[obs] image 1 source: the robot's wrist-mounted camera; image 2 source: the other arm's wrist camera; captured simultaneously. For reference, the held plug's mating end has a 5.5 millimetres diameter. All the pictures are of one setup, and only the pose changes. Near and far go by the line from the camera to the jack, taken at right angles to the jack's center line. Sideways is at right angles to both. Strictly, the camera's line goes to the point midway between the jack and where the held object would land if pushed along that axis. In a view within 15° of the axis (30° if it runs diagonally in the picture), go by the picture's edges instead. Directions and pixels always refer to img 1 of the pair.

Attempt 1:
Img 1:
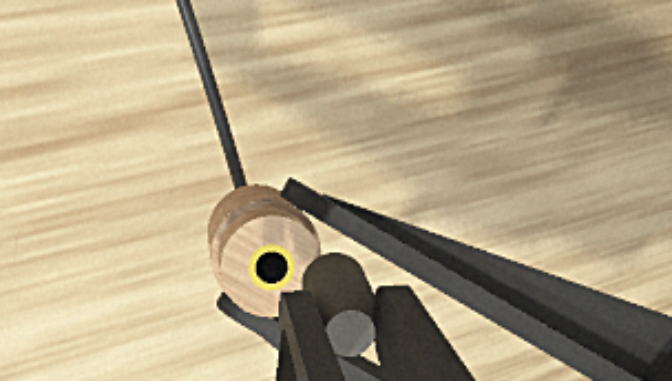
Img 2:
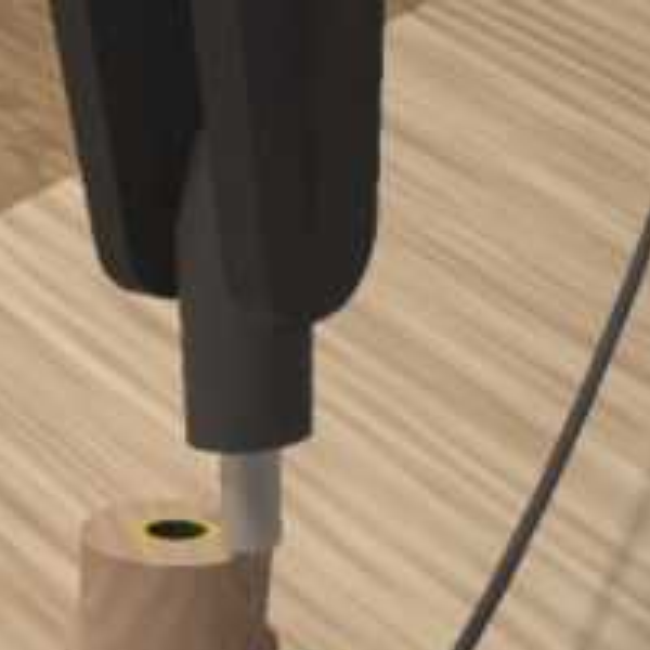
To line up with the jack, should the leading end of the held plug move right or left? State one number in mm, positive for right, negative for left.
-10.5
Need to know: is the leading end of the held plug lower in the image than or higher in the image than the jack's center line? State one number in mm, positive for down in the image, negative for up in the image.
-0.4
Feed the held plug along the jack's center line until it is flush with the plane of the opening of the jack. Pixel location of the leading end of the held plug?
(327, 265)
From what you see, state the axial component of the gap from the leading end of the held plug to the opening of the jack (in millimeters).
0.9

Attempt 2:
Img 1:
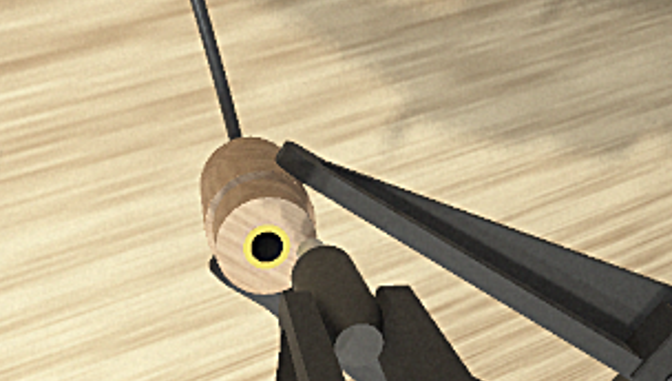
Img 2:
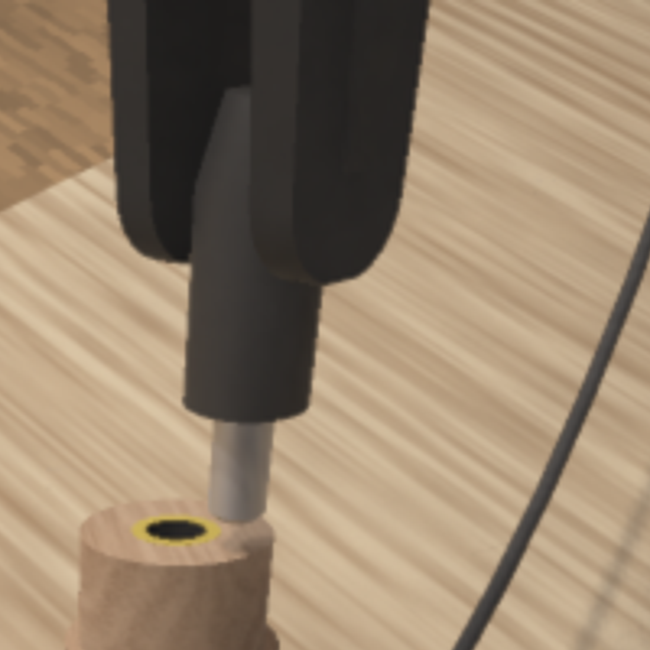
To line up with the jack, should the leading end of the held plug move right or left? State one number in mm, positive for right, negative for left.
-7.4
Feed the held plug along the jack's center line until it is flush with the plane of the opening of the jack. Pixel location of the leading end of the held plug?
(307, 243)
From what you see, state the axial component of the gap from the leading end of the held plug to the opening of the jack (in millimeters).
3.4

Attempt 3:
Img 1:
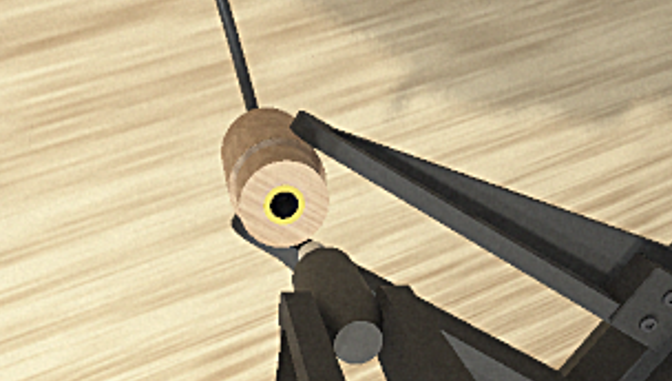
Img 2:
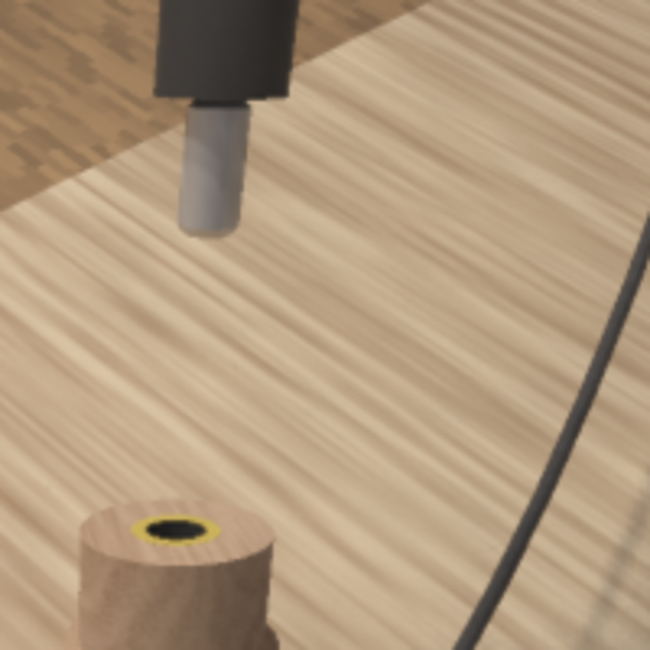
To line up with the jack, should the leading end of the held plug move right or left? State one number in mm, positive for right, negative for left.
-1.7
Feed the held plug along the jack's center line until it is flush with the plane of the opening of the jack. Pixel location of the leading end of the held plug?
(291, 202)
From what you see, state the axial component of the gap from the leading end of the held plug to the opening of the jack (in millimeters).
27.9

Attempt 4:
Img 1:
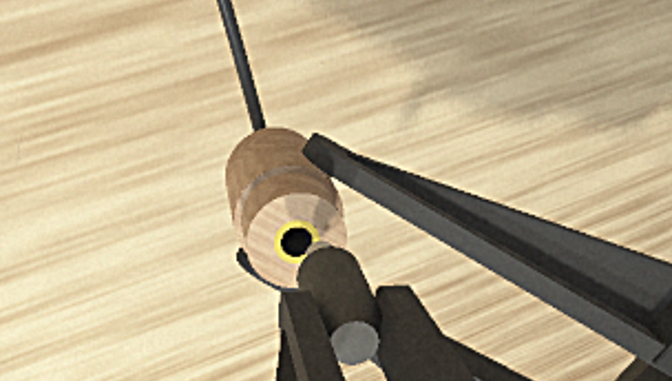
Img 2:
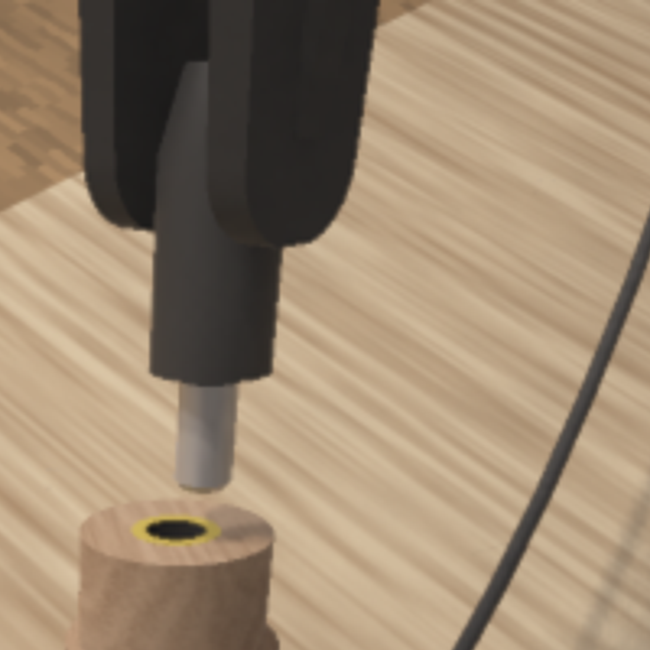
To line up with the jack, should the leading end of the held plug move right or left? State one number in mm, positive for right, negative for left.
-3.3
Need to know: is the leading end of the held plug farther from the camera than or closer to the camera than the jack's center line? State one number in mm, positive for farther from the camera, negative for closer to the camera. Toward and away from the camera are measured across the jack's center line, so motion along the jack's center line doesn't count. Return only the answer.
1.4
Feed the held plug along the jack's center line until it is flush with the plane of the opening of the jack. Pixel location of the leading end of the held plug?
(315, 241)
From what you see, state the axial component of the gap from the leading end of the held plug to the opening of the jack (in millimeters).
5.3

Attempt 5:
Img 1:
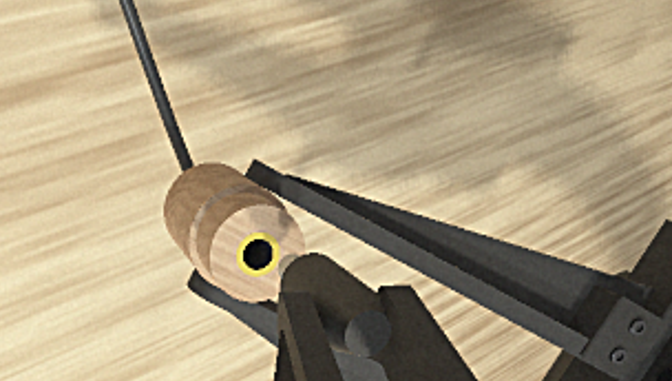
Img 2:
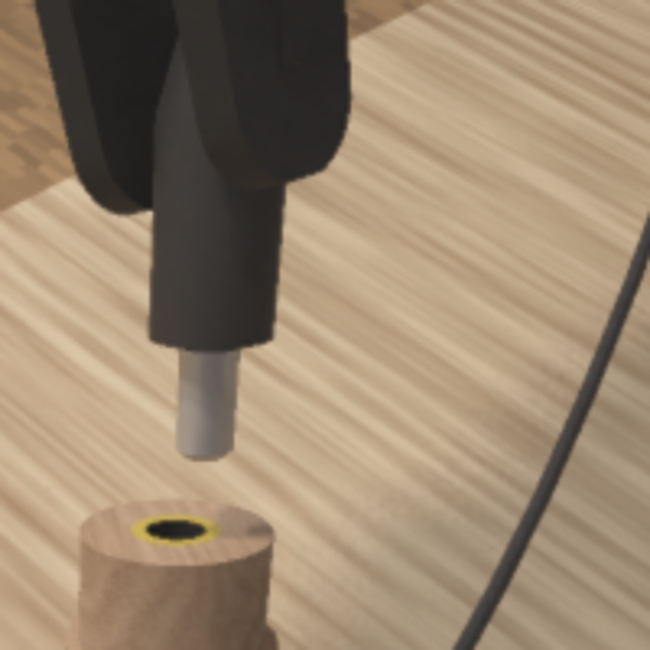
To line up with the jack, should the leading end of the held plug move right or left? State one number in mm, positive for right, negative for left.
-3.8
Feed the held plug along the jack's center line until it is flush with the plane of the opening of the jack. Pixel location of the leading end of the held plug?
(276, 254)
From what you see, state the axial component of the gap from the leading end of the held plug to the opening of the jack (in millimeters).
8.5

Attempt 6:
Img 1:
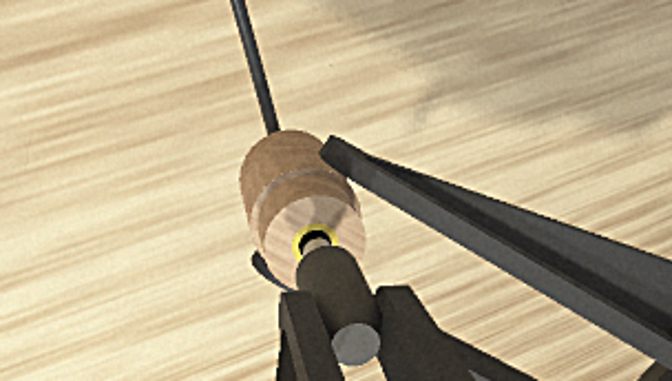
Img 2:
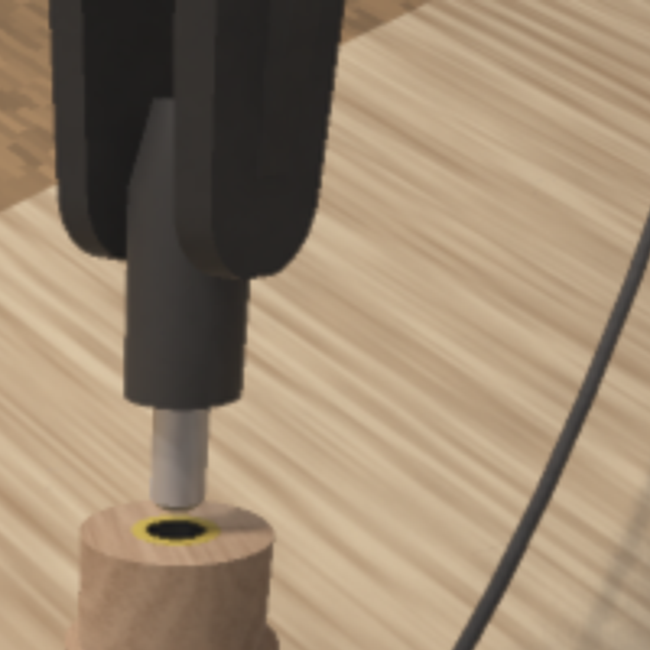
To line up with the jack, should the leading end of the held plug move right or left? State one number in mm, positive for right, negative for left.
0.0
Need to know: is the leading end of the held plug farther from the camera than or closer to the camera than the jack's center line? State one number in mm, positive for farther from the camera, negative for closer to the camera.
0.0
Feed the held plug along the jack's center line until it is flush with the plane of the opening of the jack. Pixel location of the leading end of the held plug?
(314, 245)
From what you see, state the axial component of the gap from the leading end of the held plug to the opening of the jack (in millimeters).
2.6
